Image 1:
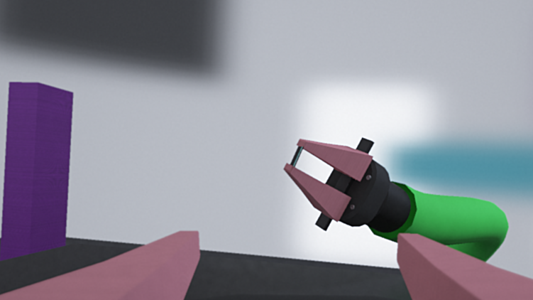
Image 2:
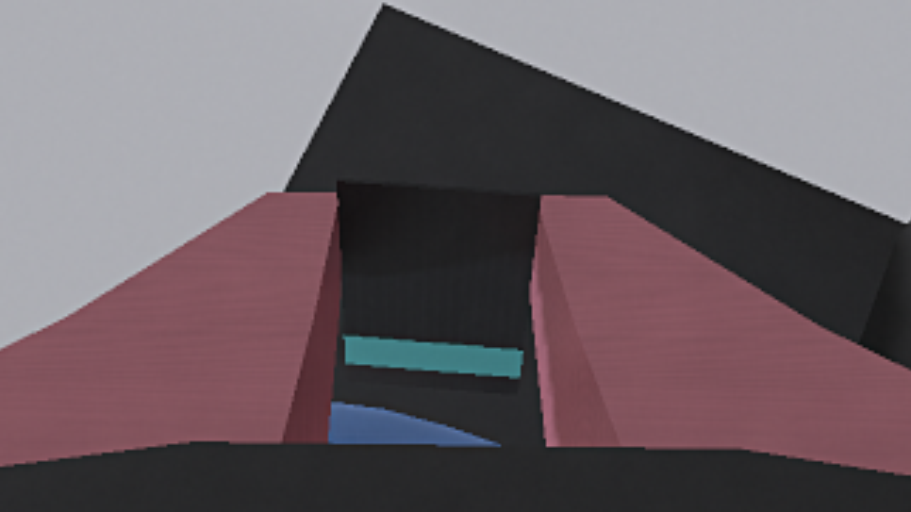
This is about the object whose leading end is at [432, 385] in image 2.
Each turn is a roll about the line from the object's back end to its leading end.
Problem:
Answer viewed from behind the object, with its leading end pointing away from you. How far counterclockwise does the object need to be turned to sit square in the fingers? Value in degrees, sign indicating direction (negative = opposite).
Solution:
4
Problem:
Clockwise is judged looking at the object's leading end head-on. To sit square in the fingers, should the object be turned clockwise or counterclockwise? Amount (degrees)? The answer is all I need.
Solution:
4° clockwise
